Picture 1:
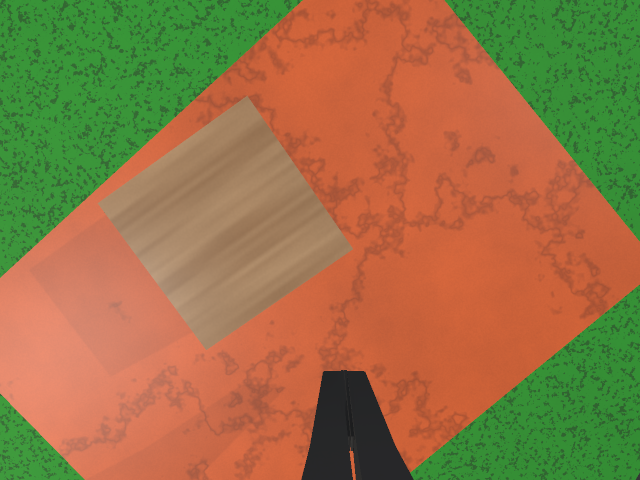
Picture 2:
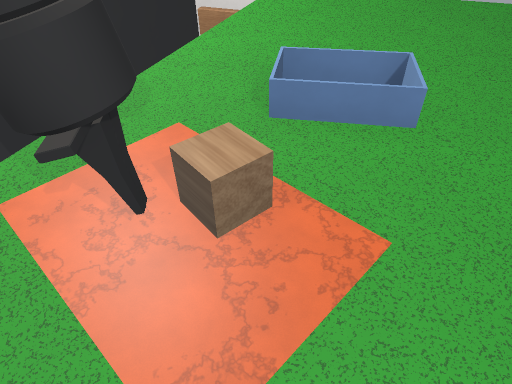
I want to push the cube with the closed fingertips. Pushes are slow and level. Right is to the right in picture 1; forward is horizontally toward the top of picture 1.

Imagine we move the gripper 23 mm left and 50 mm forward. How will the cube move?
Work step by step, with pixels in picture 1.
The push goes from (343, 375) to (282, 247).
In picture 1, it goes mostly up.
The center of mass is at (243, 222). Projected to the push's height, it's at (239, 223).
The push's line passes right of the center of mass.
Pushing up, right of the center of mass, turns it counterclockwise.
Answer: It slides, and turns counterclockwise by about 5° (seen from above).
